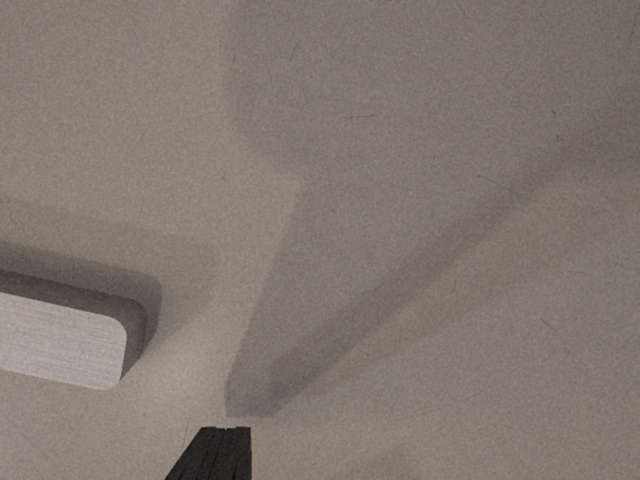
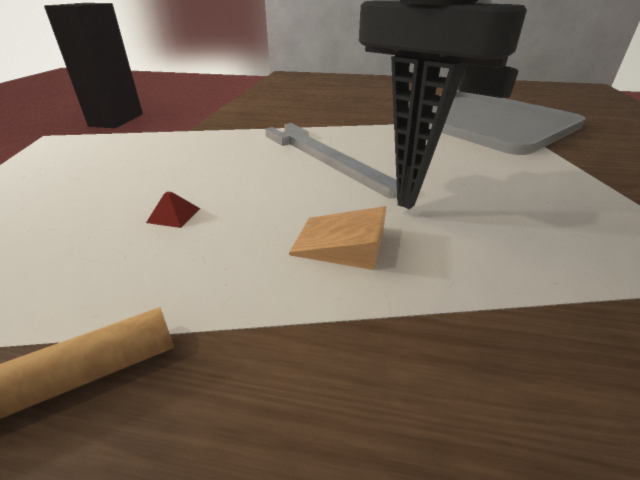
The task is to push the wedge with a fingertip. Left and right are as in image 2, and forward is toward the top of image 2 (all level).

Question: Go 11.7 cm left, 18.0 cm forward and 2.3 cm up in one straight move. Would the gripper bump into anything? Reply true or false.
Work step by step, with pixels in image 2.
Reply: Path of the gripper's tip: (406, 205) to (288, 118)
Height above the table: 0.9 cm to 3.2 cm
Nothing is in the way.
Answer: false
